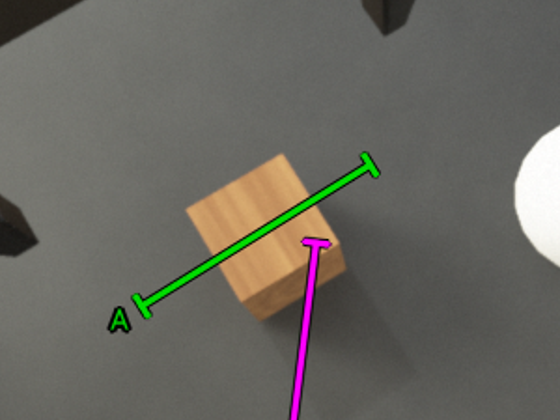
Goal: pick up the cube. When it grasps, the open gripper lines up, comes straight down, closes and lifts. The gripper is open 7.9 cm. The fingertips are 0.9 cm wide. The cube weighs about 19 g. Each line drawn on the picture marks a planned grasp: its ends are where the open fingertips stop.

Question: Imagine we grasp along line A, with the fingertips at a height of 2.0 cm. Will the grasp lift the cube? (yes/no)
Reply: yes
